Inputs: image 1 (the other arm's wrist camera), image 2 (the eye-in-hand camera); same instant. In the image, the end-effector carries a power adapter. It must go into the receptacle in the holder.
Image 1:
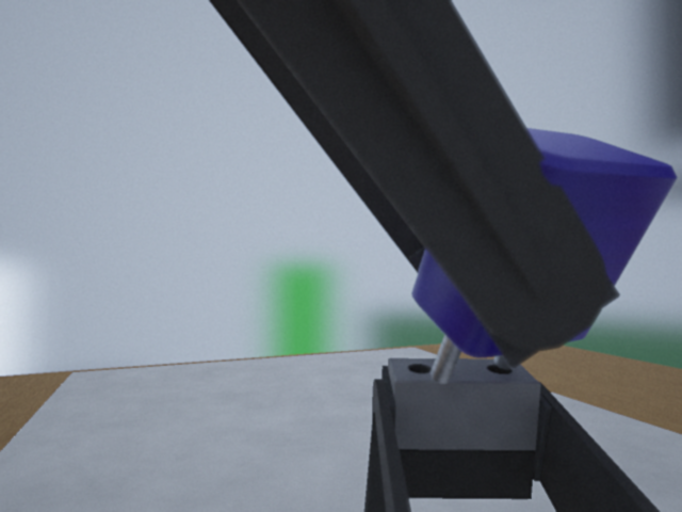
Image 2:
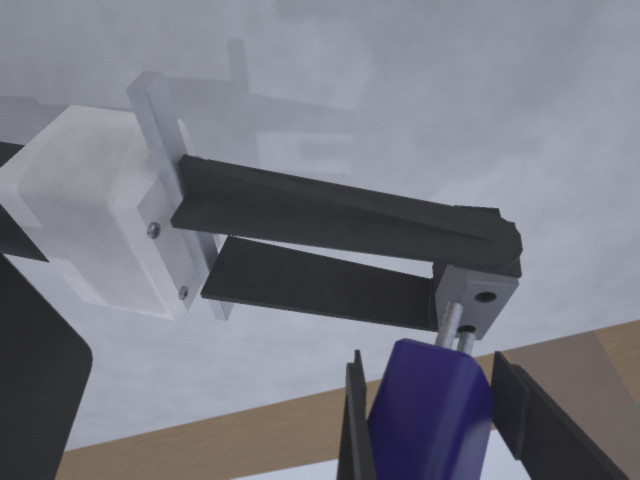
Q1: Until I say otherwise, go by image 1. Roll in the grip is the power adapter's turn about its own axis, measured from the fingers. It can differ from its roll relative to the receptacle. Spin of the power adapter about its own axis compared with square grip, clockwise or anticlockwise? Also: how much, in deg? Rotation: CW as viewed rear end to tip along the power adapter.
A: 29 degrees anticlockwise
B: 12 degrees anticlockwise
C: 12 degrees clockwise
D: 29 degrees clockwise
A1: A
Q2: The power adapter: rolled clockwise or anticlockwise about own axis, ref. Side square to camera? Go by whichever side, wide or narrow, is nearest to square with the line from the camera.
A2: clockwise
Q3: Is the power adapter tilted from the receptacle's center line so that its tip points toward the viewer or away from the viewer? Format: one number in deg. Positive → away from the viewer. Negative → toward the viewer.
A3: +15
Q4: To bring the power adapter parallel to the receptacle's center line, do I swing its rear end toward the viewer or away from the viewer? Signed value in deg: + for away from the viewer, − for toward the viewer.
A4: +15
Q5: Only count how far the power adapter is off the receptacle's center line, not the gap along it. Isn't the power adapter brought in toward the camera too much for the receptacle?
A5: Yes
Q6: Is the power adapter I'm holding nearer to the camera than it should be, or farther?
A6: It's nearer than it should be.
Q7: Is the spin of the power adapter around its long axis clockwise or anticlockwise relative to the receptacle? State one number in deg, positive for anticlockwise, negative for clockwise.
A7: +26
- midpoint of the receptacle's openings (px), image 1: [459, 368]
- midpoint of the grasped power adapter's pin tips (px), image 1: [472, 371]
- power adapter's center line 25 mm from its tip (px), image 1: [512, 279]
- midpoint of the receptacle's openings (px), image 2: [475, 314]
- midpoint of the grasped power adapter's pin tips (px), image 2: [462, 319]
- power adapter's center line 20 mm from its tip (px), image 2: [443, 384]
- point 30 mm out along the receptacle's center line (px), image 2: [494, 422]
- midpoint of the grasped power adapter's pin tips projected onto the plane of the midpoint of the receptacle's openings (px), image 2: [462, 316]
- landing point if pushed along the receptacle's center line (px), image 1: [471, 375]
